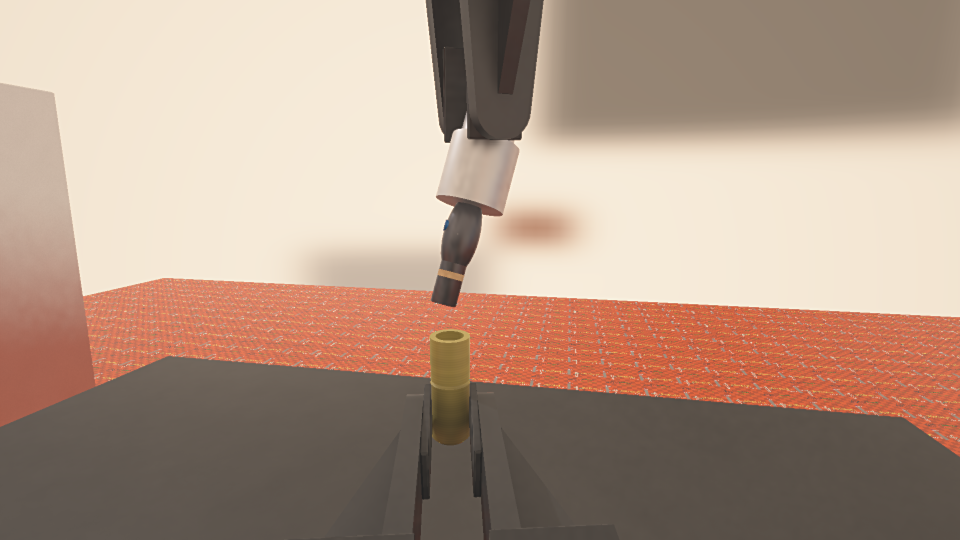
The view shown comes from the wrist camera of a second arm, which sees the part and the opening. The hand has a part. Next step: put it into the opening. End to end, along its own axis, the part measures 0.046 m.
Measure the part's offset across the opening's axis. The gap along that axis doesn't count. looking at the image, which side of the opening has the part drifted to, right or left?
left
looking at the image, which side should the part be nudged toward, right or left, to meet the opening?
right
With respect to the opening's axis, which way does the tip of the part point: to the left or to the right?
left
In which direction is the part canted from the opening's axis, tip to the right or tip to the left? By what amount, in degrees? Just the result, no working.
15.7° left
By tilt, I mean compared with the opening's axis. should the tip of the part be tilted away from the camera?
yes
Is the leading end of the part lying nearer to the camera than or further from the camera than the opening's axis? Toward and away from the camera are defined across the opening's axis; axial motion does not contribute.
nearer
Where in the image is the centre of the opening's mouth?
[449, 335]
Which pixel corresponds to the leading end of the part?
[443, 304]
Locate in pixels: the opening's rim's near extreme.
[449, 340]
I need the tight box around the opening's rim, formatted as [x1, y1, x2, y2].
[435, 331, 463, 340]
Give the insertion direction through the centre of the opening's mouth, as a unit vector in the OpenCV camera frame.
[0.00, 0.98, 0.21]
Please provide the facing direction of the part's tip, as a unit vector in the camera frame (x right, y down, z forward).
[-0.26, 0.97, -0.04]
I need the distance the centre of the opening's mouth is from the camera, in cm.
10.4 cm
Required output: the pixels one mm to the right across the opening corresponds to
4.7
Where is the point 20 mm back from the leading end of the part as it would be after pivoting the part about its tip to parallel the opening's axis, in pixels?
[441, 208]
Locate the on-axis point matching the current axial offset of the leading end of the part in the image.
[449, 302]
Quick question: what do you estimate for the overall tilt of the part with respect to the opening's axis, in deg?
20.3
